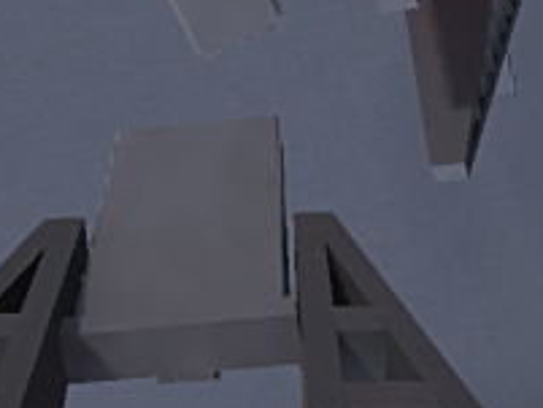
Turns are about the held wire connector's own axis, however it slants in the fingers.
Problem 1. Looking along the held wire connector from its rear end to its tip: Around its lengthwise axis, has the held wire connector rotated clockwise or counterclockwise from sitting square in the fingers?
counterclockwise
